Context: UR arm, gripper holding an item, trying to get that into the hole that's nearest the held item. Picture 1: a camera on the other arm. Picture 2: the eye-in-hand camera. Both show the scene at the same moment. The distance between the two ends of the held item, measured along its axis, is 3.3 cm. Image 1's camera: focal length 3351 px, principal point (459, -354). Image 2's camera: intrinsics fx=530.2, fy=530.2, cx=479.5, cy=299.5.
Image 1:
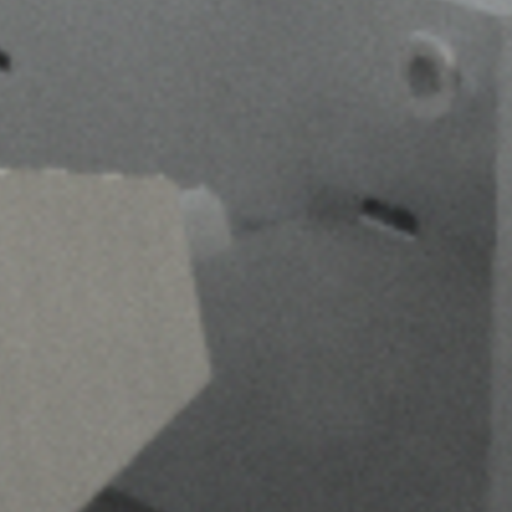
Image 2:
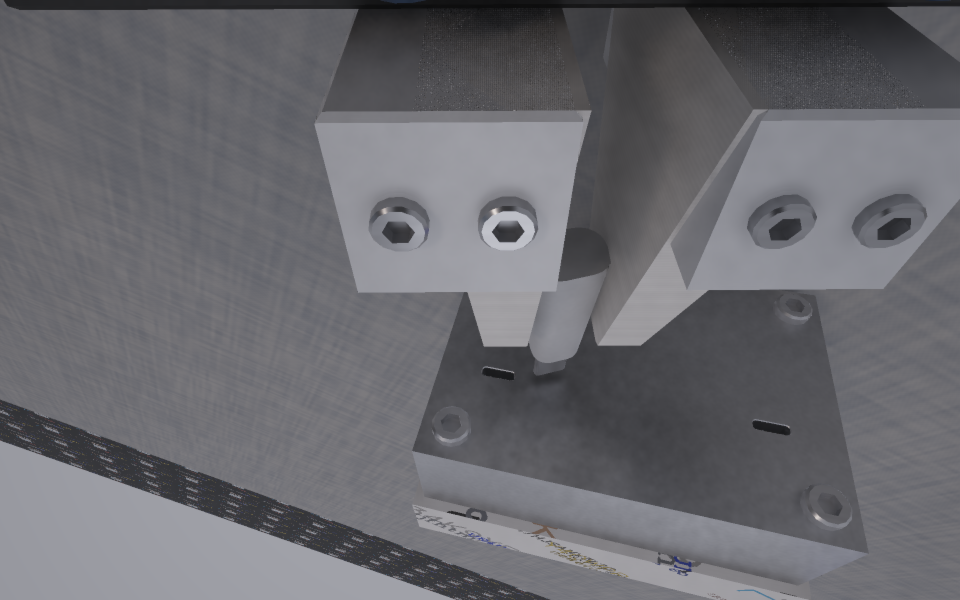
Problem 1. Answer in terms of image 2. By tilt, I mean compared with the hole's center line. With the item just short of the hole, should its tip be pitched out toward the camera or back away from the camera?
Out toward the camera

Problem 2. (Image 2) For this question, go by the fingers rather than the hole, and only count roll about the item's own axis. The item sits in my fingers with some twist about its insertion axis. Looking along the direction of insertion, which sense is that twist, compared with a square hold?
Counterclockwise

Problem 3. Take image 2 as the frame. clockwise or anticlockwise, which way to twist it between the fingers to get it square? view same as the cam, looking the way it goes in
clockwise

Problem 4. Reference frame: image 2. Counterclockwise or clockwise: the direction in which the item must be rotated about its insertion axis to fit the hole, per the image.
clockwise

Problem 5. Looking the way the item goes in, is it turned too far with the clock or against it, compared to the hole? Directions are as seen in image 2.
Against it

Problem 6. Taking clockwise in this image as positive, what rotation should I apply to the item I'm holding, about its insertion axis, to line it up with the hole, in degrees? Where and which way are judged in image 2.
+27°

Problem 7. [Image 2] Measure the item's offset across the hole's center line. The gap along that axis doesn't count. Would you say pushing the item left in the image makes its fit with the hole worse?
No

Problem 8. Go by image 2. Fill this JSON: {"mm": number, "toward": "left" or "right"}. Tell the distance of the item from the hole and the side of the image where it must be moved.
{"mm": 9, "toward": "left"}

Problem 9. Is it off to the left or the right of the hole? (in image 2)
right
